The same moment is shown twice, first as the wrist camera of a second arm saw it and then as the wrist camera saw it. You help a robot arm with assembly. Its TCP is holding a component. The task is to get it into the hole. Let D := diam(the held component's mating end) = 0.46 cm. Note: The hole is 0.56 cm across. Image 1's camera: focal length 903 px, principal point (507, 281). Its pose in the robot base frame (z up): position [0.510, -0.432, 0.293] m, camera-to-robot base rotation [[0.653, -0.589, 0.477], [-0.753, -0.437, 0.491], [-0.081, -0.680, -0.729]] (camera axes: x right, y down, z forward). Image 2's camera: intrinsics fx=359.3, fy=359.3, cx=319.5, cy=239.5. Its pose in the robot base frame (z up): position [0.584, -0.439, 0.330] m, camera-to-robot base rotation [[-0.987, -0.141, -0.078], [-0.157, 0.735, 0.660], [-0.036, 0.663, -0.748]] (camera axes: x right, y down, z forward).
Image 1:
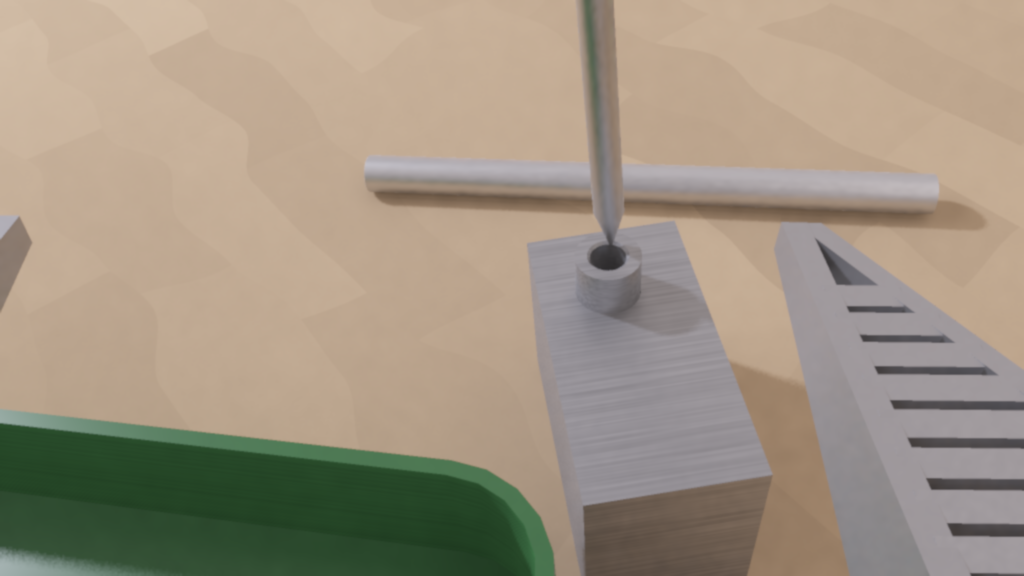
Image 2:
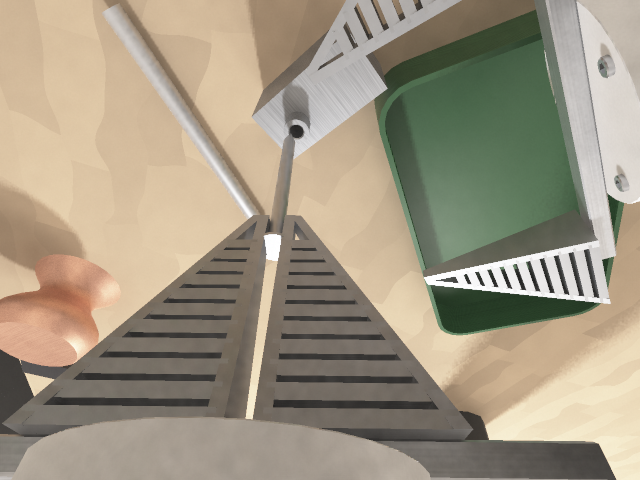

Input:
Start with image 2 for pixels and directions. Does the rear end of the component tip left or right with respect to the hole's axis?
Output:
right
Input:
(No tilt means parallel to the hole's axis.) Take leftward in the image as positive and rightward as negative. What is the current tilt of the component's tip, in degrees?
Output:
2°
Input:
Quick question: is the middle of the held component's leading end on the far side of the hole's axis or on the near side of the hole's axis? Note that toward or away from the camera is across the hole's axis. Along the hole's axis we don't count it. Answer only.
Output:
far side
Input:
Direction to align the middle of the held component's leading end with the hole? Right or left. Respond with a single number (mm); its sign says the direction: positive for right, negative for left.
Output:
+2.1
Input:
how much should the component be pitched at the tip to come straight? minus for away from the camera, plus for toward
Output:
-2°
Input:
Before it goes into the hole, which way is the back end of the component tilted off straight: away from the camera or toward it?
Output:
The back end is tilted 2° away from the camera.
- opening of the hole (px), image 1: (608, 255)
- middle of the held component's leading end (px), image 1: (610, 243)
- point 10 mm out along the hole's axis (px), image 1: (608, 207)
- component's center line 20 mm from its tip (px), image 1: (604, 141)
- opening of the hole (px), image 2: (296, 132)
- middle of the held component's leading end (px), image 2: (290, 133)
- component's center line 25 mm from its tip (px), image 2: (285, 168)
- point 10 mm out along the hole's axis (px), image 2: (294, 143)
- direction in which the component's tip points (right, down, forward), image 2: [0.01, -0.70, 0.72]
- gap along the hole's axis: 0.2 mm
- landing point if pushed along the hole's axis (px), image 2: (290, 133)
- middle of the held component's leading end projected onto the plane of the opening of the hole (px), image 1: (610, 244)
